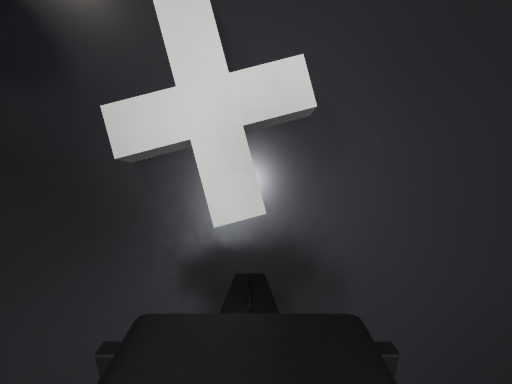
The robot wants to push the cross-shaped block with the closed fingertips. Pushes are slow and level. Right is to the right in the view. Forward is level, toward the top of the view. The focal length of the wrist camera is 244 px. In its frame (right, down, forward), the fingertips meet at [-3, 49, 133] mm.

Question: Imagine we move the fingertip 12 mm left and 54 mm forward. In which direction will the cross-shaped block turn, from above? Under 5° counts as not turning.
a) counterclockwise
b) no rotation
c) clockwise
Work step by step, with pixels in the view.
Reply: The push goes from [250, 281] to [227, 181].
In the view, it goes mostly up.
The center of mass is at [212, 111].
The push's line passes through the center of mass.
Pushing up, through the center of mass, slides it with almost no turn.
Answer: b
